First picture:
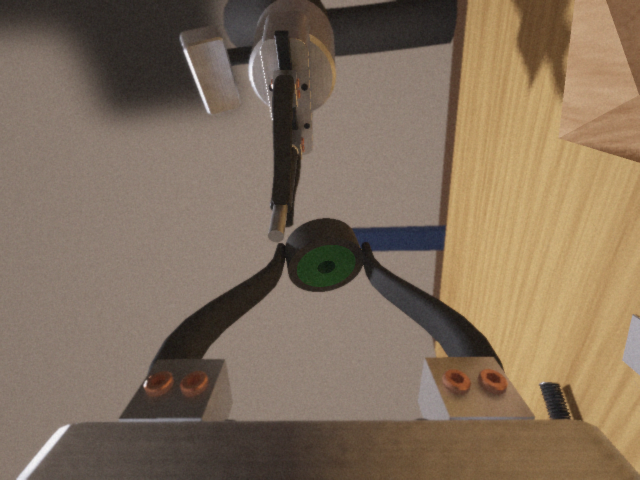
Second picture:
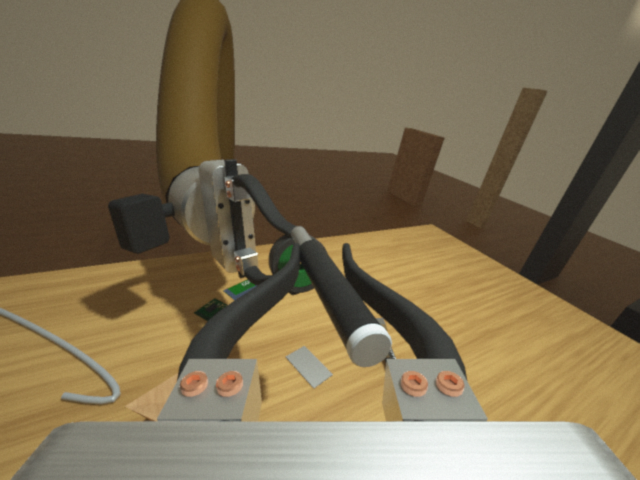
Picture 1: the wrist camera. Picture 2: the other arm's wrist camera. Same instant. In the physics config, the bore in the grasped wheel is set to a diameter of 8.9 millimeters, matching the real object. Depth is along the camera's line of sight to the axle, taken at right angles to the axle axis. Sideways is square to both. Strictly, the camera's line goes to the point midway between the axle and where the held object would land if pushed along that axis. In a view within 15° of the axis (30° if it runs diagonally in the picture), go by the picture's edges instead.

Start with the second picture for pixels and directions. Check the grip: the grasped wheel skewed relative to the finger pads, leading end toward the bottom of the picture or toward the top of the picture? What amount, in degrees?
Unclear from this view: probably between 52° up and 1° up. A closer look or another angle would help.
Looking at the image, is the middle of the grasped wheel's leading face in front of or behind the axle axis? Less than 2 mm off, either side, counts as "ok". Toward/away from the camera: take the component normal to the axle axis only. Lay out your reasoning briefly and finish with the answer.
The second picture: leading end at x=301, y=265, axle at x=298, y=233
The first picture: leading end at x=320, y=245, axle at x=275, y=236
Let g be the gap along the axis, d the offset away from the second picture's camera, and s the offset to the right in the second picture
s ≈ -7.8 mm
In the second picture it looks -17.8 mm out along the axis: 0.41 g - 0.91 d - 0.05 s = -17.8
In the first picture it looks 1.2 mm out along the axis: 0.68 g + 0.15 d + 0.72 s = 1.2
Solving: g = 5.1 mm, d = 22.3 mm
So: Behind
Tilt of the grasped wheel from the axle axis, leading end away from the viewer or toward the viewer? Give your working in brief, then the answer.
Leading end at x=301, y=265
10 mm back along its center line: x=297, y=261
If it were straight, that would be at x=297, y=258
The difference has a component of 2.3 px away from the viewer
At about 1.34 px/mm, that's 2.3 / 1.34 = 1.7 mm
Its back end leans asin(1.7 / 10) = 10° that way, so its leading end points toward the viewer
So: Toward
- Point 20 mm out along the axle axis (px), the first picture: x=271, y=264
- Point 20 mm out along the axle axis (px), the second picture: x=291, y=222
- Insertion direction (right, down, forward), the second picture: [0.28, 0.37, -0.89]
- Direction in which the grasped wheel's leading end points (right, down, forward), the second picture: [0.28, 0.19, -0.94]
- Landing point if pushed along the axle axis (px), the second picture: x=303, y=268
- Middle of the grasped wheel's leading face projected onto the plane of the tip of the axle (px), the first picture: x=320, y=239
